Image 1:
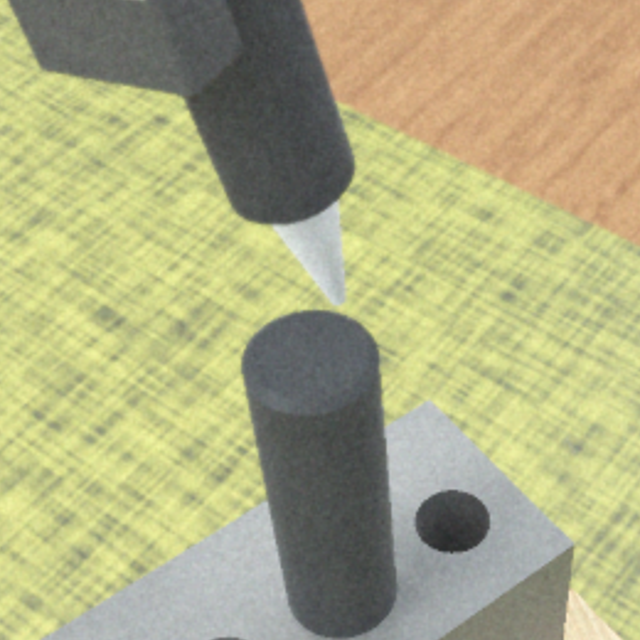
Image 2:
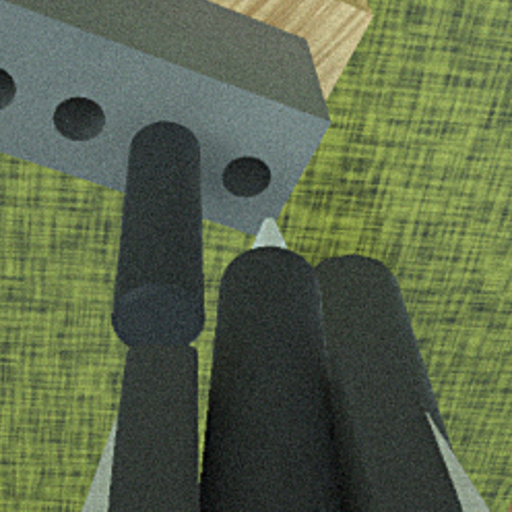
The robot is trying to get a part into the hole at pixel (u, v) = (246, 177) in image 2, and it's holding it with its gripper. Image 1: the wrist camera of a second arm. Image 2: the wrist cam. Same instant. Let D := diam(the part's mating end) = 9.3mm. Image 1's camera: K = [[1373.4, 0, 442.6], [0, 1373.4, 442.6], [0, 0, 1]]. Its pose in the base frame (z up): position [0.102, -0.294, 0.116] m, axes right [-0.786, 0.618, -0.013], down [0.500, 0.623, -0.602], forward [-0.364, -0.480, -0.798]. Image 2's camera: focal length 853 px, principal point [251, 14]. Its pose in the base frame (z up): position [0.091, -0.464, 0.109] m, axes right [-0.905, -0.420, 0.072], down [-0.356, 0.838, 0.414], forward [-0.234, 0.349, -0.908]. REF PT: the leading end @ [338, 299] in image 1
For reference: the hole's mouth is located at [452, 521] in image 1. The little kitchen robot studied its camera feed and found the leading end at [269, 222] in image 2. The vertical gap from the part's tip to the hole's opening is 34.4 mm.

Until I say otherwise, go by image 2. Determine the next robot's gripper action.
Swing the part's tail end 4.1° to the right and 10.1° away from the viewer, pivoting on its leading end. Shift the part 3.1 mm to the left and 15.1 mm away from the viewer. Then push it straight in.
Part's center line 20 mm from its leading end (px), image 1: [289, 172]
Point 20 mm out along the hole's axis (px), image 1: [451, 429]
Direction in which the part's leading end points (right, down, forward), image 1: [0.20, 0.59, 0.78]
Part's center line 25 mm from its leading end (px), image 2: [269, 315]
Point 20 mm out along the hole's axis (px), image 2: [253, 241]
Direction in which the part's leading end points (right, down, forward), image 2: [0.02, -0.26, 0.97]
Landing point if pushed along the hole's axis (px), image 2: [253, 112]
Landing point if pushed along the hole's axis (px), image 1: [357, 471]
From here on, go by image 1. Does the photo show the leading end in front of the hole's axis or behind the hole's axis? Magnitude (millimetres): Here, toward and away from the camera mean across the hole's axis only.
9.1 mm behind
